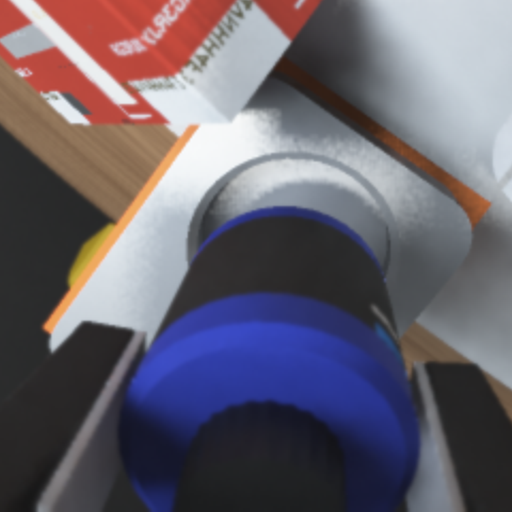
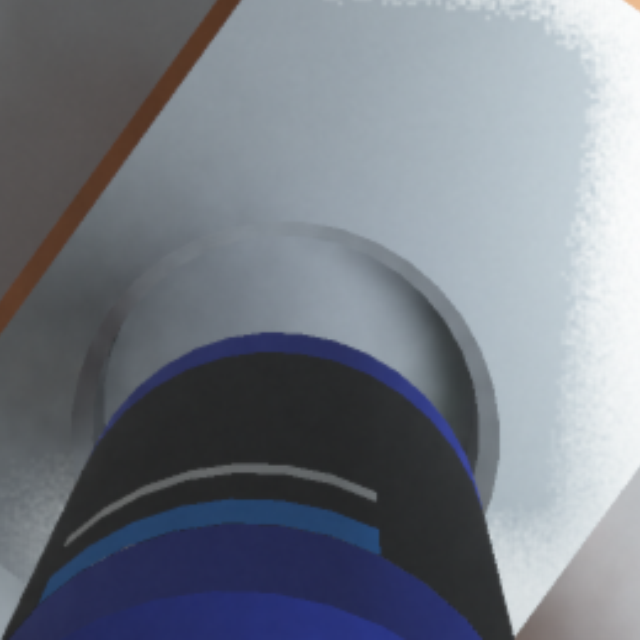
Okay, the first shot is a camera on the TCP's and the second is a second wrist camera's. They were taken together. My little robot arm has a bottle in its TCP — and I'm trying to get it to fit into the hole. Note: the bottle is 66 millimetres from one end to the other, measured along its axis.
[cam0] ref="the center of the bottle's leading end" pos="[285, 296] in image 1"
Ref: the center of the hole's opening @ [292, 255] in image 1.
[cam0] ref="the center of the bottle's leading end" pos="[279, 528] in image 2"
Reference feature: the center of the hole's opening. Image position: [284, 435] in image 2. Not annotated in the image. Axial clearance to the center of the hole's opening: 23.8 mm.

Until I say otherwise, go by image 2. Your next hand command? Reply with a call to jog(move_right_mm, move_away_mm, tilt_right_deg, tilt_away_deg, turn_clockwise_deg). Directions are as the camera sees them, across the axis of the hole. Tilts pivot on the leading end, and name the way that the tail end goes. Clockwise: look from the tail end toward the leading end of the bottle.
jog(-0.4, 0.1, 0, 0, 0)
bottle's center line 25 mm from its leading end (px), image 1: [278, 356]
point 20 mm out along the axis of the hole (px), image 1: [289, 289]
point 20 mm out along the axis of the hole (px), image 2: [276, 511]
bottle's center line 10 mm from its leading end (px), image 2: [273, 578]
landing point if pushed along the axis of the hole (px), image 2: [288, 435]
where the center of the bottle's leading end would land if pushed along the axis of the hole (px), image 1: [290, 255]
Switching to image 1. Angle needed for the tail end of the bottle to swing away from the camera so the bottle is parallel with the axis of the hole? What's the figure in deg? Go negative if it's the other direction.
0.1
